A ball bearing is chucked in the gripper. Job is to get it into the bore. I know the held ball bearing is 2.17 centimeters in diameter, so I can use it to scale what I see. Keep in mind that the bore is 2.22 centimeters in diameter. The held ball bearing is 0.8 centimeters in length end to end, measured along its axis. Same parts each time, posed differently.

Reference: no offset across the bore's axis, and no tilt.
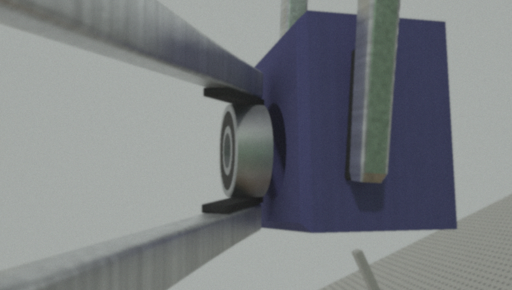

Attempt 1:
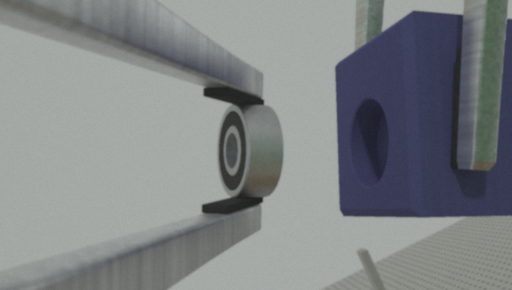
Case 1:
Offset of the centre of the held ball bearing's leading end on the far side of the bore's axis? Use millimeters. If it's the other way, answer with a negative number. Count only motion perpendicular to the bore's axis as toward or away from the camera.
-1.6
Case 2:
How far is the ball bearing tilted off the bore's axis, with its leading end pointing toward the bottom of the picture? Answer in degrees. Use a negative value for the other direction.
0
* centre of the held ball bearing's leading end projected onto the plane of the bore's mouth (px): (369, 152)

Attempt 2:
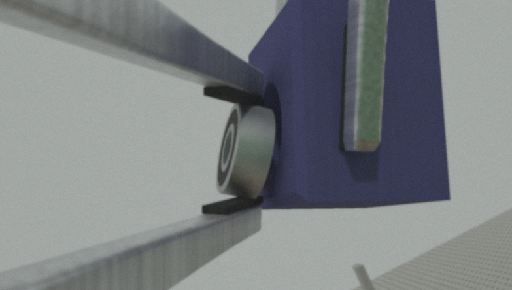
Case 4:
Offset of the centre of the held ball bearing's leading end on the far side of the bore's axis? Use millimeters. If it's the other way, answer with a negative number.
-2.6
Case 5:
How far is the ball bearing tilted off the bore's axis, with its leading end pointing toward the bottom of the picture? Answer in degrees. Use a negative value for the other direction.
10
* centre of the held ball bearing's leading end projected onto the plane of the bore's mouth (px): (270, 154)

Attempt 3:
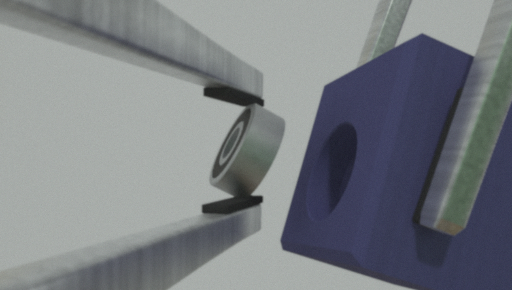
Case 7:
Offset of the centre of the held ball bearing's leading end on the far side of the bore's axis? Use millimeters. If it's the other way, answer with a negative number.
13.6
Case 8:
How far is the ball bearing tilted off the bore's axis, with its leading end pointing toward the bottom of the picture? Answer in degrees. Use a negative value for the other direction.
8
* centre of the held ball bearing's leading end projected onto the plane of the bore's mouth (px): (306, 174)

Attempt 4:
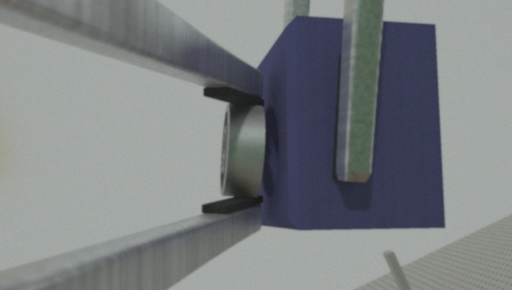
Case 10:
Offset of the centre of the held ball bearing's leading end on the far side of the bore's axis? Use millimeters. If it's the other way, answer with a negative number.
-4.8
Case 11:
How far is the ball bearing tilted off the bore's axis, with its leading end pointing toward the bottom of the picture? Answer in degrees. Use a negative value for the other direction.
3
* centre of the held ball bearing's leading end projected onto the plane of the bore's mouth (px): (272, 151)
